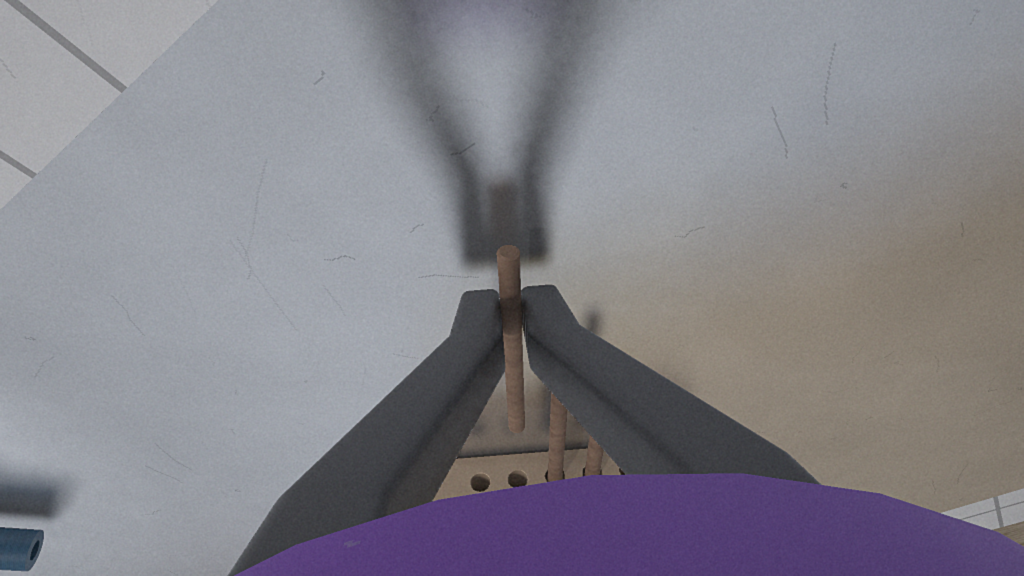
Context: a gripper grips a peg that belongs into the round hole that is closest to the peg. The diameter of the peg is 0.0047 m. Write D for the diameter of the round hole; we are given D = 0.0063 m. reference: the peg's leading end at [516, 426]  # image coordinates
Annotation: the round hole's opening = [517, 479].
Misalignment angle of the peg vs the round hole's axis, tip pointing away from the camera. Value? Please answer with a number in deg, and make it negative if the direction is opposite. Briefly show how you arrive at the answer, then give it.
If it were straight, the peg would be seen about 32° from end-on
It's seen about 30° from end-on
Its rear end leans 32 - 30 = 2° towards the camera, so its tip points away from the camera
So: 2
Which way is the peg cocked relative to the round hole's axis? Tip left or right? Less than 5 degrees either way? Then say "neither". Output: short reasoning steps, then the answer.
Tip at [516, 426]
50 mm back along its center line: [511, 314]
If it were straight, that would be at [513, 307]
The difference has a component of 2.4 px left
At about 4.4 px/mm, that's 2.4 / 4.4 = 0.5 mm
Its rear end leans asin(0.5 / 50) = 1° that way, so its tip points right
So: neither
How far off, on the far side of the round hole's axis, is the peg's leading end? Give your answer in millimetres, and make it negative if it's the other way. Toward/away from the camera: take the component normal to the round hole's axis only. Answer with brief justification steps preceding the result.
Tip at [516, 426], round hole at [517, 479]
Gap along the axis ≈ 28.7 mm
Pushed straight in, it lands at [518, 475]
Its miss has a component of 3.2 px away from the camera
Scale that way ≈ 2.91 px/mm
Offset = 3.2 / 2.91 = 1.1 mm
So: 1.1
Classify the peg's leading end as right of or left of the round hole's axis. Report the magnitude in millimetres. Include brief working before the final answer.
Tip at [516, 426], round hole at [517, 479]
Gap along the axis ≈ 28.7 mm
Pushed straight in, it lands at [518, 475]
Its miss has a component of 0.6 px right
Scale that way ≈ 3.14 px/mm
Offset = 0.6 / 3.14 = 0.2 mm
So: 0.2 mm right
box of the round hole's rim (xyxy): [507, 470, 527, 488]
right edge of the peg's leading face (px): [523, 426]
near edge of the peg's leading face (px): [517, 432]
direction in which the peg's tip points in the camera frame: [0.03, 0.67, 0.74]
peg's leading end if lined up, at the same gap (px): [516, 430]
